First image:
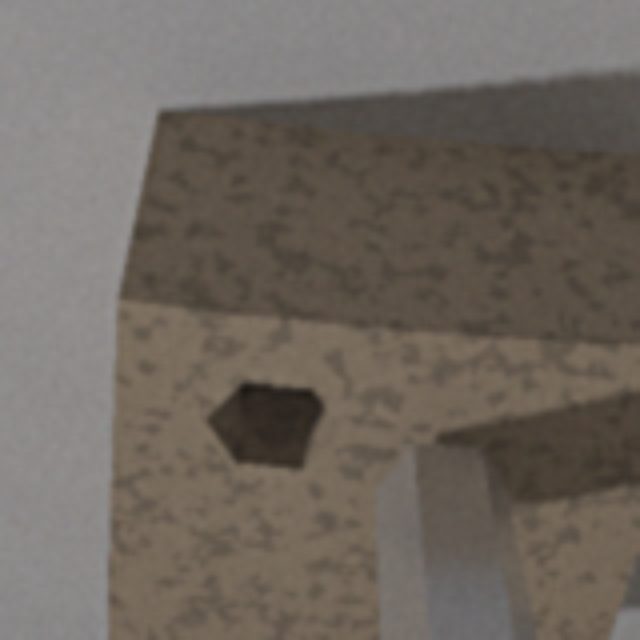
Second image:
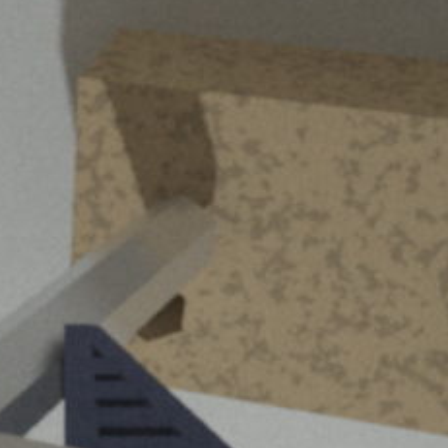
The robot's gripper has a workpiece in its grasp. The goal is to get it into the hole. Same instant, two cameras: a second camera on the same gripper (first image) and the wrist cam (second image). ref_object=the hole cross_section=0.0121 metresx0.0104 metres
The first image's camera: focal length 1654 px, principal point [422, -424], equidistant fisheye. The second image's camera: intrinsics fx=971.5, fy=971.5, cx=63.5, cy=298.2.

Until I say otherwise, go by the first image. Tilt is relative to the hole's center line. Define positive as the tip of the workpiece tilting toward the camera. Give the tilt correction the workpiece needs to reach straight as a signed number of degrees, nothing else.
18

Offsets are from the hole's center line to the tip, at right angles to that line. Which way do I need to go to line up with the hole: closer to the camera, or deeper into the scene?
Closer to the camera.

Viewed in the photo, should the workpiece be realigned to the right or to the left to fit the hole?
Left
